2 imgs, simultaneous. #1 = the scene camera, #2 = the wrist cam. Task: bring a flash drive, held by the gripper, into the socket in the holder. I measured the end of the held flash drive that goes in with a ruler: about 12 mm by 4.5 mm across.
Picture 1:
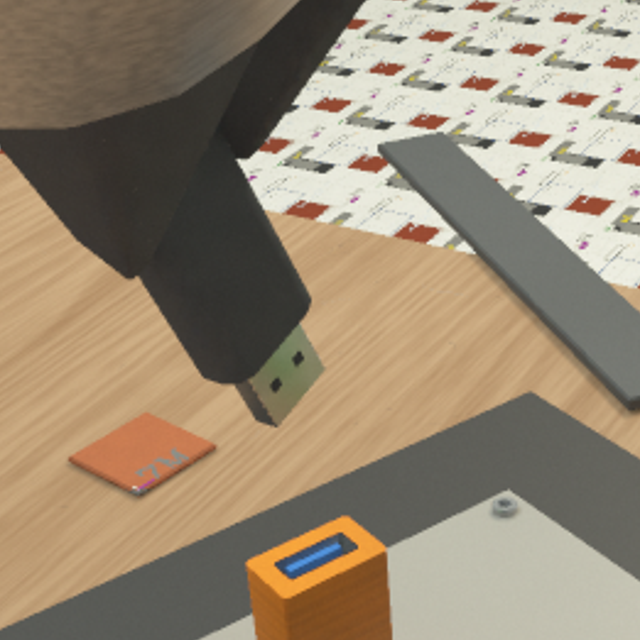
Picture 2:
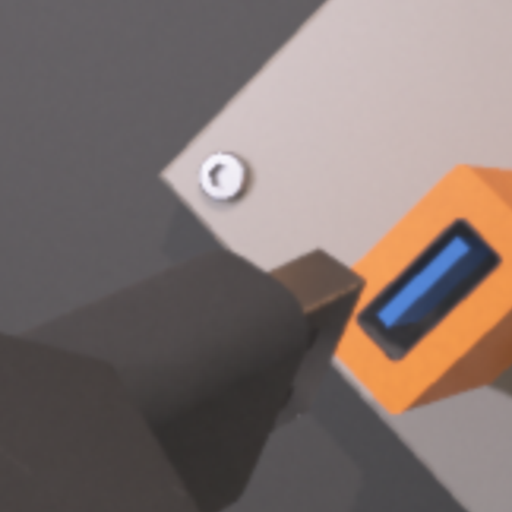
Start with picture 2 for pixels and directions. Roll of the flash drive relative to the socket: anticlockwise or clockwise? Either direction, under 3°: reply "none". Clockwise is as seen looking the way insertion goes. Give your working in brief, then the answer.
Across its tip, its midline runs from (289, 312) to (339, 347)
Matched to the socket, that would run from (293, 307) to (335, 353)
So it's rolled about 15° anticlockwise
Answer: Anticlockwise
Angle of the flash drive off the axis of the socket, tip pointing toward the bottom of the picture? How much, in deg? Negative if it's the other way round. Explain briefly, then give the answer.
Tip at (314, 329)
20 mm back along its center line: (151, 415)
If it were straight, that would be at (224, 344)
The difference has a component of 74.7 px toward the bottom of the picture
At about 15.61 px/mm, that's 74.7 / 15.61 = 4.8 mm
Its tail end leans asin(4.8 / 20) = 14° that way, so its tip points toward the top of the picture
Answer: -14
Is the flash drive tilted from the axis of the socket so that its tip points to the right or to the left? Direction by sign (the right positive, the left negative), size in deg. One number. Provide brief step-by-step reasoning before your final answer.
Tip at (314, 329)
20 mm back along its center line: (151, 415)
If it were straight, that would be at (224, 344)
The difference has a component of 79.4 px to the left
At about 14.79 px/mm, that's 79.4 / 14.79 = 5.4 mm
Its tail end leans asin(5.4 / 20) = 16° that way, so its tip points to the right
Answer: 16
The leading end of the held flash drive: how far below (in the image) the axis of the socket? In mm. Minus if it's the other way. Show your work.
Tip at (314, 329), socket at (427, 290)
Gap along the axis ≈ 30.8 mm
Pushed straight in, it lands at (418, 313)
Its miss has a component of 23.4 px toward the bottom of the picture
Scale that way ≈ 11.83 px/mm
Offset = 23.4 / 11.83 = 2.0 mm
Answer: 2.0
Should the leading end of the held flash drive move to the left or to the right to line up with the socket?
Right
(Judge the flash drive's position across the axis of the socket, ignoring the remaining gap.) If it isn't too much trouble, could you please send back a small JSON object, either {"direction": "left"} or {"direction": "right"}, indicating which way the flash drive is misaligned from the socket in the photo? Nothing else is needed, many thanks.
{"direction": "left"}
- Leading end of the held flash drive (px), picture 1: (291, 395)
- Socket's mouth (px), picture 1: (316, 555)
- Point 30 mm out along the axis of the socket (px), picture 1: (300, 393)
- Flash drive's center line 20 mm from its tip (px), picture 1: (233, 296)
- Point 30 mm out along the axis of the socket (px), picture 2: (328, 302)
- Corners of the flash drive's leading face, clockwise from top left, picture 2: (319, 245), (370, 279), (309, 412), (261, 378)
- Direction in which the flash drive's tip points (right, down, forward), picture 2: [0.64, -0.25, 0.73]
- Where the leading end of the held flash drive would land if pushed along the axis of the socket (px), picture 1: (309, 563)
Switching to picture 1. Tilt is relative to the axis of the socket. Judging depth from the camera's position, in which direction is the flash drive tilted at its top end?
Toward the camera's position
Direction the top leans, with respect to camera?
Toward the camera.
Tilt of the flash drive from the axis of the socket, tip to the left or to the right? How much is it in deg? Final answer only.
Right, 19°
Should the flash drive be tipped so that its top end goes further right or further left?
right
